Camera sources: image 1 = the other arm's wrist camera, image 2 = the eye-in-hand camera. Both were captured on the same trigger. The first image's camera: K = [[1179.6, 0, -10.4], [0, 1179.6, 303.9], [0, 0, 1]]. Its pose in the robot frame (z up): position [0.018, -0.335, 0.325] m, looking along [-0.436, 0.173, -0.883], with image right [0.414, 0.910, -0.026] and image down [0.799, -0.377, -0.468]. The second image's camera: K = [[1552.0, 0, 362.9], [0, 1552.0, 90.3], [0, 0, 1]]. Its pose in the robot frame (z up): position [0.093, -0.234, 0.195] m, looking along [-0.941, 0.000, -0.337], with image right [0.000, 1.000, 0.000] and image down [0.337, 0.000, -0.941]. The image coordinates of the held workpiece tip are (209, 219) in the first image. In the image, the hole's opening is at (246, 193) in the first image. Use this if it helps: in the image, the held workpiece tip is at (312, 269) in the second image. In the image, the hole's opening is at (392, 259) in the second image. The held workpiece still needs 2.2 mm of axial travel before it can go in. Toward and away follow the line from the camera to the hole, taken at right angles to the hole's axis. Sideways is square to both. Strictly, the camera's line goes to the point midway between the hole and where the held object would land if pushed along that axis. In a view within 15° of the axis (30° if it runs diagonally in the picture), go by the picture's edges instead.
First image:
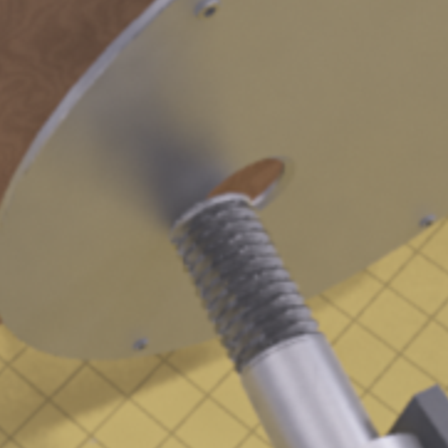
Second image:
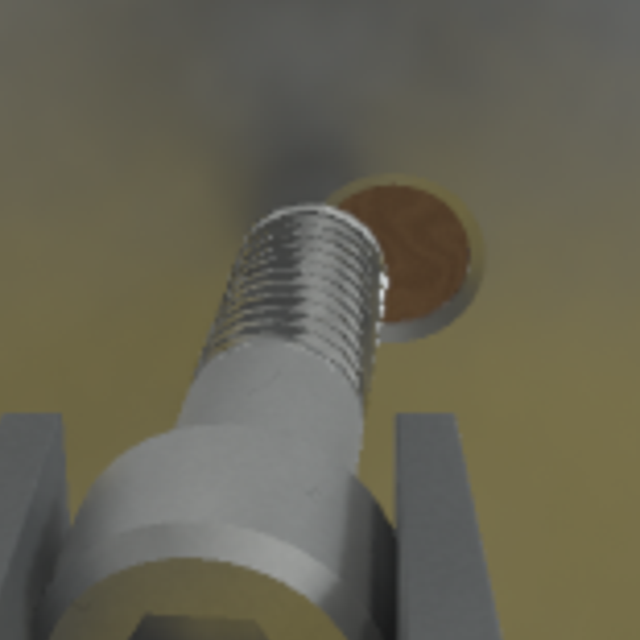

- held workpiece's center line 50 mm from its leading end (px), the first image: (314, 420)
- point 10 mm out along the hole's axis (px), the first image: (269, 228)
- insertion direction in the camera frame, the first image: [-0.41, -0.80, 0.44]
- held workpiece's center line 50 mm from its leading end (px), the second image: (254, 495)
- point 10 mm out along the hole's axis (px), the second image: (393, 295)
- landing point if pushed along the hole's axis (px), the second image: (312, 262)
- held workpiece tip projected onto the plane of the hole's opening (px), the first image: (204, 211)
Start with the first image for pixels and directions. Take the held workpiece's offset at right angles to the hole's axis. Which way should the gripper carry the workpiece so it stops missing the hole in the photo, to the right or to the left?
It should carry it to the right.
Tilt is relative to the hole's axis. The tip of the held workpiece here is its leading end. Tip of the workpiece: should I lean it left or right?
Left.
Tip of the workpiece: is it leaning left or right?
Right.
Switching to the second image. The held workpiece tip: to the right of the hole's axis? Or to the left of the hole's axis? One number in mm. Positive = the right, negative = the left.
-10.4
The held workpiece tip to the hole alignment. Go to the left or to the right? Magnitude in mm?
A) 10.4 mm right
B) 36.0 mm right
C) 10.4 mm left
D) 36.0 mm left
A
